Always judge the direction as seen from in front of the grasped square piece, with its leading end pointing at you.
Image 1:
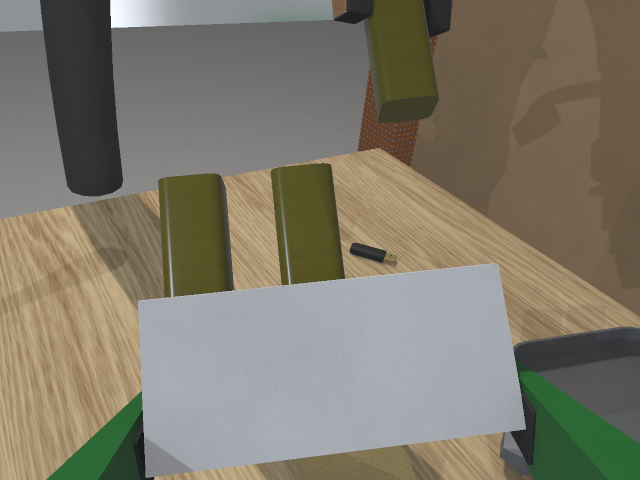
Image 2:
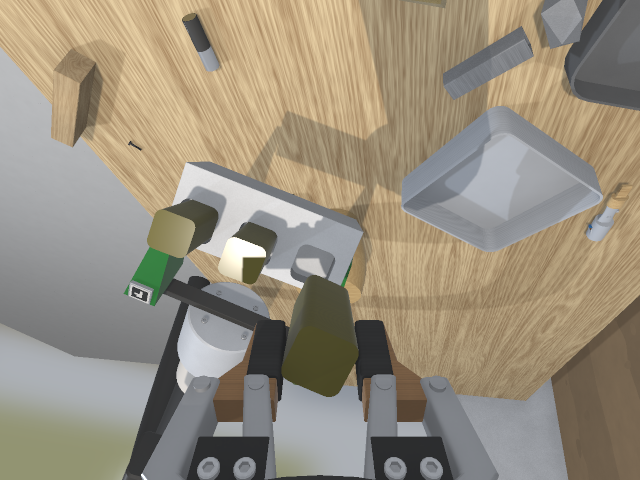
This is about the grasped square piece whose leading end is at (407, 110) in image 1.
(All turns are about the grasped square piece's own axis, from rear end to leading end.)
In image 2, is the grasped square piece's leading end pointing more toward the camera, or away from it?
Away

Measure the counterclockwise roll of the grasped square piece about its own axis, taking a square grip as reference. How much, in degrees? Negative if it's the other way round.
+25
